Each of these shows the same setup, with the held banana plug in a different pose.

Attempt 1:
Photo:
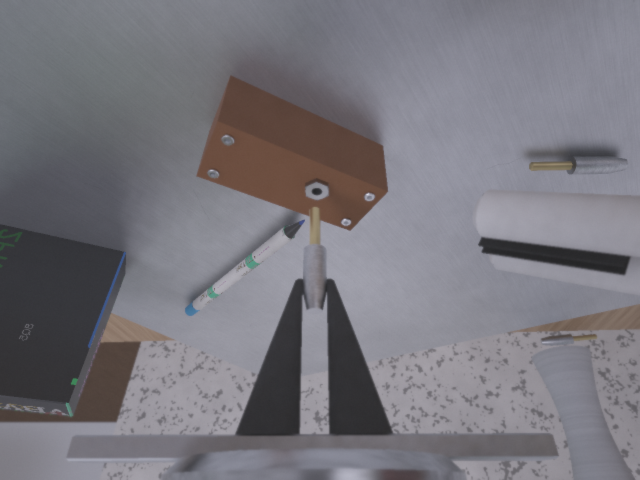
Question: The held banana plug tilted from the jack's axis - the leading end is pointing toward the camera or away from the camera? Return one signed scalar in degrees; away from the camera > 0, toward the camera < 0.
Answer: -5
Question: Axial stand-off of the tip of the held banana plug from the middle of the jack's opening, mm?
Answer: 11.3 mm

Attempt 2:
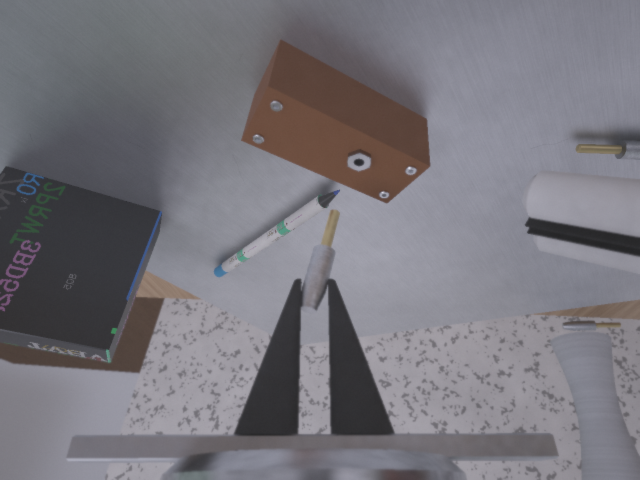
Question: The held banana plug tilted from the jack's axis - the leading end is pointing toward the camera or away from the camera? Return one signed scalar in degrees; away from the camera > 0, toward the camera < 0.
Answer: +1
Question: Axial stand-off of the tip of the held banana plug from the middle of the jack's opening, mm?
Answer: 22.9 mm

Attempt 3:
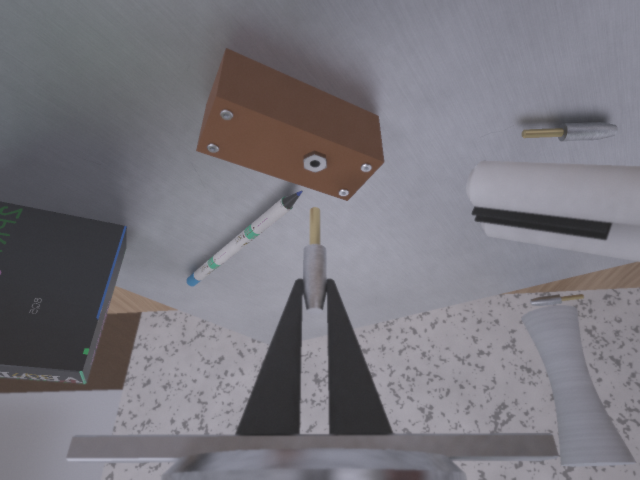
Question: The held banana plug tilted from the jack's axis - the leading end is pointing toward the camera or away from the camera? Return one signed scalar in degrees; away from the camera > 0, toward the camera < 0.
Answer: 0
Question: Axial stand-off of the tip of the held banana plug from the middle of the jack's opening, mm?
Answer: 23.0 mm

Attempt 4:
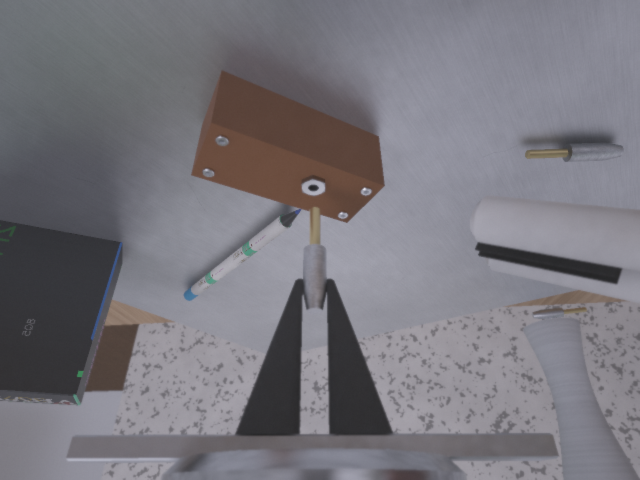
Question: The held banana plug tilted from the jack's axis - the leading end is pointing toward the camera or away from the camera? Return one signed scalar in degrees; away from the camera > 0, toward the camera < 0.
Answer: 0
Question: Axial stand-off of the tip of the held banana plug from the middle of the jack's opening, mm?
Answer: 11.9 mm

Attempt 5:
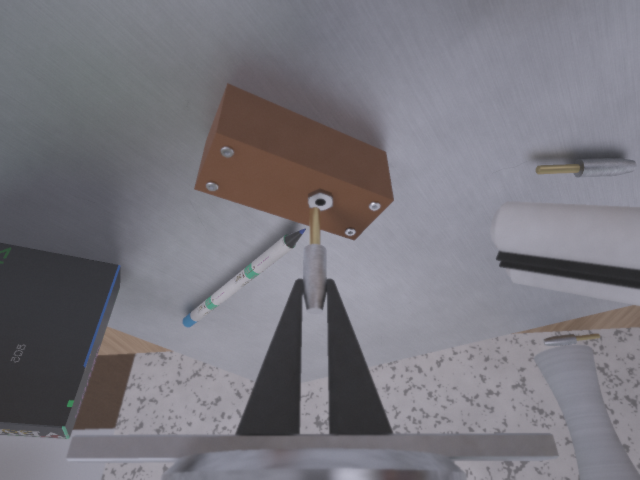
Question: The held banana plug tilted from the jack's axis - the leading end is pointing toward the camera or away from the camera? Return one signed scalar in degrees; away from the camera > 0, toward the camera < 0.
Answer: -5
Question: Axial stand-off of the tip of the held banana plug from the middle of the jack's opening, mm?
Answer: 3.7 mm

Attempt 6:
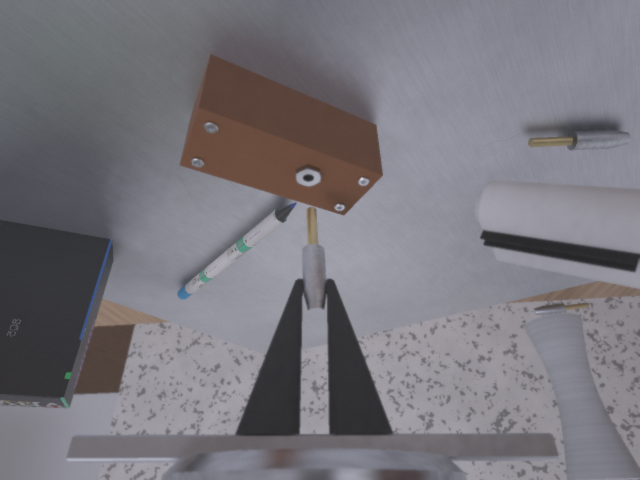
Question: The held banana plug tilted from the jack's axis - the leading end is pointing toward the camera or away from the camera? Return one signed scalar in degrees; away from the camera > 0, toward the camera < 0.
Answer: 0
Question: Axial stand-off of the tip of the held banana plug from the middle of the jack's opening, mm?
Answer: 10.4 mm

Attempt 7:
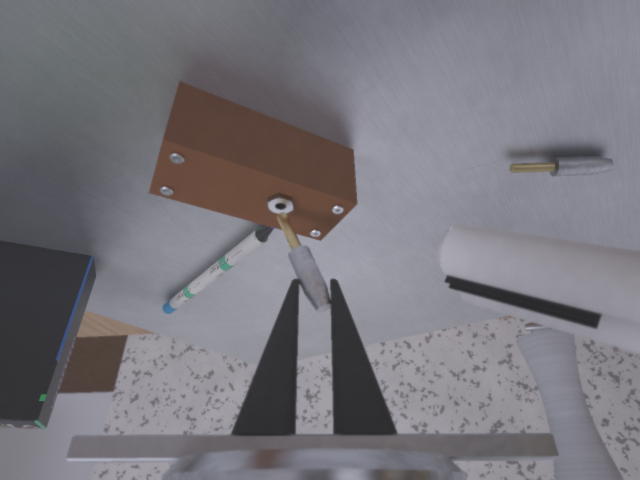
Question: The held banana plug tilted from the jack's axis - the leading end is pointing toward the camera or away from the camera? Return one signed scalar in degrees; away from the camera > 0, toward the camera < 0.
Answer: +3
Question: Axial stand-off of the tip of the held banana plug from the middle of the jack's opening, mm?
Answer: 1.7 mm

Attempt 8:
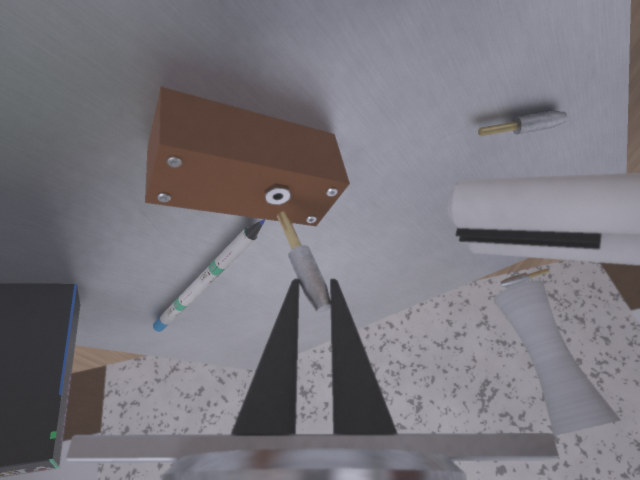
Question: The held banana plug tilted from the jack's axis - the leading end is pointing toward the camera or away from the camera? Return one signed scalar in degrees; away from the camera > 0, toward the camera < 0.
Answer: 0
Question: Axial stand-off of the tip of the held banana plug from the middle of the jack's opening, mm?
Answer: 7.3 mm
